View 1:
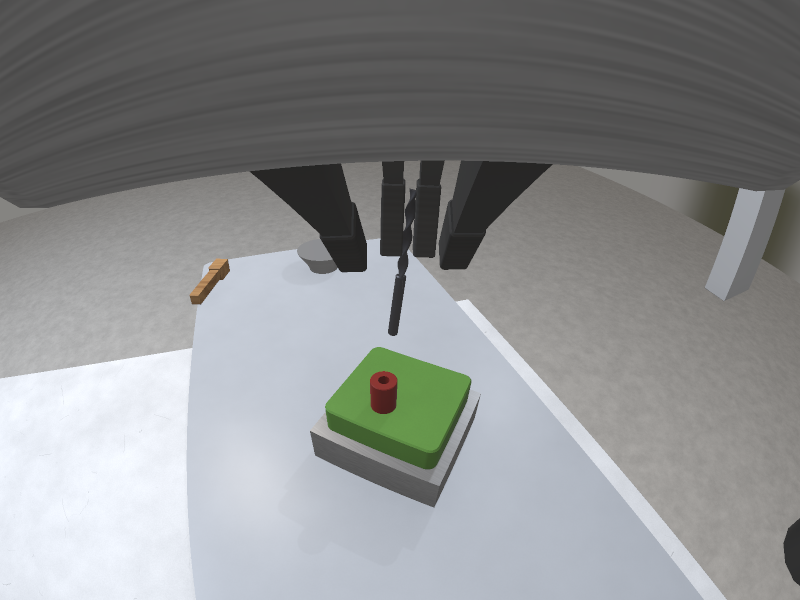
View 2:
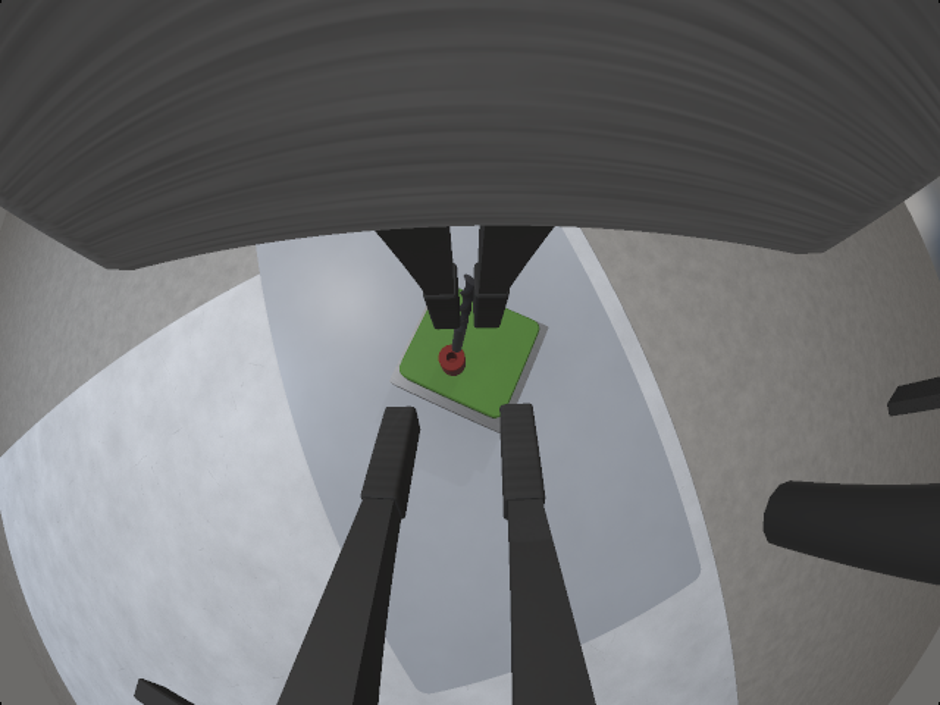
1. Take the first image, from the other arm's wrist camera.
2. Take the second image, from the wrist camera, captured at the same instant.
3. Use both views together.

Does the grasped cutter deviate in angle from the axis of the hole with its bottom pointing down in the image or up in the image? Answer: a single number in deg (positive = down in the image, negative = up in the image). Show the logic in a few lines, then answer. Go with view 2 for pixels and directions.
Bottom at (456, 348)
50 mm back along its center line: (464, 308)
If it were straight, that would be at (451, 315)
The difference has a component of 7.1 px up in the image
At about 2.78 px/mm, that's 7.1 / 2.78 = 2.6 mm
Its top leans asin(2.6 / 50) = 3° that way, so its bottom points down in the image
Answer: 3

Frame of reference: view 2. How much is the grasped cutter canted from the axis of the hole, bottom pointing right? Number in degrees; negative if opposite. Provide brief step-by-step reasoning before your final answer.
Bottom at (456, 348)
50 mm back along its center line: (464, 308)
If it were straight, that would be at (451, 315)
The difference has a component of 12.9 px right
At about 2.93 px/mm, that's 12.9 / 2.93 = 4.4 mm
Its top leans asin(4.4 / 50) = 5° that way, so its bottom points left
Answer: -5

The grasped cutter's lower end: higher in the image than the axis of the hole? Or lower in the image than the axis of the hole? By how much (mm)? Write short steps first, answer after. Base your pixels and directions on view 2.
Bottom at (456, 348), hole at (451, 357)
Gap along the axis ≈ 34.6 mm
Pushed straight in, it lands at (458, 361)
Its miss has a component of 4.2 px down in the image
Scale that way ≈ 1.73 px/mm
Offset = 4.2 / 1.73 = 2.4 mm
Answer: lower, 2.4 mm

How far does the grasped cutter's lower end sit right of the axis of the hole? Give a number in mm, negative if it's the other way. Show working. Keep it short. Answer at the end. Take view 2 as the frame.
Bottom at (456, 348), hole at (451, 357)
Gap along the axis ≈ 34.6 mm
Pushed straight in, it lands at (458, 361)
Its miss has a component of 7.0 px right
Scale that way ≈ 1.76 px/mm
Offset = 7.0 / 1.76 = 4.0 mm
Answer: 4.0
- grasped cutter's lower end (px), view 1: (392, 333)
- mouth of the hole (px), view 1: (383, 380)
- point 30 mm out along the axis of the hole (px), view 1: (384, 337)
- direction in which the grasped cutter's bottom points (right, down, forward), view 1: [-0.14, 0.87, 0.48]
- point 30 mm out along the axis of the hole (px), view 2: (448, 345)
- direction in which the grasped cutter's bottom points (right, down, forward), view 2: [-0.09, 0.26, 0.96]
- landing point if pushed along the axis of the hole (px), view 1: (390, 383)

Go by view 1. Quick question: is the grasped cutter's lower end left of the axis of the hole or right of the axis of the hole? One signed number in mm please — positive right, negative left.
3.9

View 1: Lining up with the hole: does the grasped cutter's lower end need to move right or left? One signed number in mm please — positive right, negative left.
-3.9
